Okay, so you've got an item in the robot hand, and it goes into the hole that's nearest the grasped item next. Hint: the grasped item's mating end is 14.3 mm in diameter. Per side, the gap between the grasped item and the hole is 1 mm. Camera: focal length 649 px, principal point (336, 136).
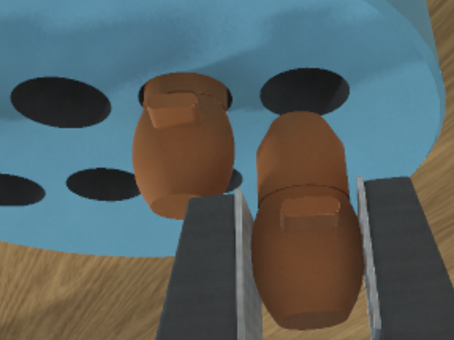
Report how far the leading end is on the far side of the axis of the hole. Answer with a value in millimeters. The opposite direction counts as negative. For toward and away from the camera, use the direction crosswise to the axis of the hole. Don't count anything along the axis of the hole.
-5
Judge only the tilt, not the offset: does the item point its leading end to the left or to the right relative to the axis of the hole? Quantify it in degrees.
0°
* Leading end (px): (298, 126)
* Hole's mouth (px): (305, 94)
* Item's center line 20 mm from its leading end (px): (306, 239)
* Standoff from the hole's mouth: 10 mm
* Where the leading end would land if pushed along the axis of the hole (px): (295, 77)
